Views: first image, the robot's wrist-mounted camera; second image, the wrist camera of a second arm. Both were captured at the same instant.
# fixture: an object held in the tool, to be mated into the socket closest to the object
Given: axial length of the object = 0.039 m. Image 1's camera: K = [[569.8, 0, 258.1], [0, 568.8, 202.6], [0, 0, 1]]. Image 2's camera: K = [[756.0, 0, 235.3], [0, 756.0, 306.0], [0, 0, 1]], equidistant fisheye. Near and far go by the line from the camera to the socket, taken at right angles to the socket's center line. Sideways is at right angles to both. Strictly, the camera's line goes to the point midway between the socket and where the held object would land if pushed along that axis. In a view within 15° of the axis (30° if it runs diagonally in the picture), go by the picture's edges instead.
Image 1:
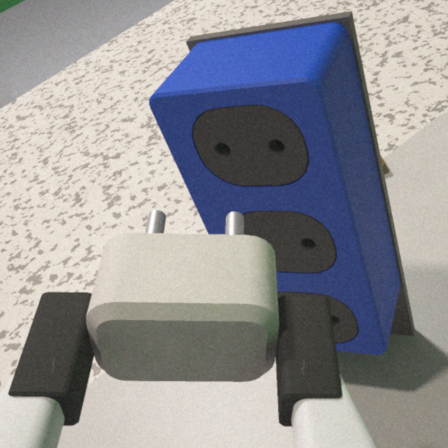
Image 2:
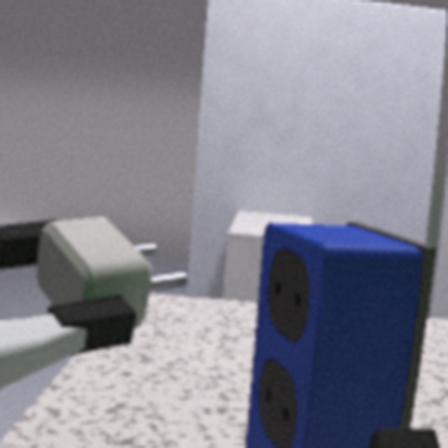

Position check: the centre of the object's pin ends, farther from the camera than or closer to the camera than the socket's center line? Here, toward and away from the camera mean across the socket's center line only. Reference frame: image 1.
Closer
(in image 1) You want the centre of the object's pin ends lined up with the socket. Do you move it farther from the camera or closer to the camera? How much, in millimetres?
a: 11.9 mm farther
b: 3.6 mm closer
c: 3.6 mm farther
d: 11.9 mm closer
a
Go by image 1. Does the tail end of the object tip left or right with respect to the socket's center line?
Right
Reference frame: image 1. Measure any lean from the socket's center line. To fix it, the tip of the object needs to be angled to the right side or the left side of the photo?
It needs to be angled to the right side.
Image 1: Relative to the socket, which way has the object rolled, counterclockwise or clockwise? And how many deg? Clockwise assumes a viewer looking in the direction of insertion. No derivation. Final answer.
Clockwise, 20°
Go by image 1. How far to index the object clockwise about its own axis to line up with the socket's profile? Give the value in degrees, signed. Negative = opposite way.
-20
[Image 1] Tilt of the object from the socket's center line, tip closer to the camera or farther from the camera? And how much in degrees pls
Farther, 11°
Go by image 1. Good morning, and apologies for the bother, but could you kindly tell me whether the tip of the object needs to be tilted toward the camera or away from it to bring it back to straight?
Toward
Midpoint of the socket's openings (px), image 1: [248, 148]
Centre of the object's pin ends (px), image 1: [196, 216]
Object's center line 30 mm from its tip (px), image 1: [187, 313]
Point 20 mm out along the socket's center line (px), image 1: [225, 188]
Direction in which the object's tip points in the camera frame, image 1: [-0.02, -0.66, 0.75]
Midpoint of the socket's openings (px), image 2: [287, 294]
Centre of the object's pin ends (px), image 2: [169, 264]
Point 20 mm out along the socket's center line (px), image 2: [233, 293]
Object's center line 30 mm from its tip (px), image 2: [86, 276]
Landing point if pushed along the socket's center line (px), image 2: [296, 267]
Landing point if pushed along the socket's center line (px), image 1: [255, 118]
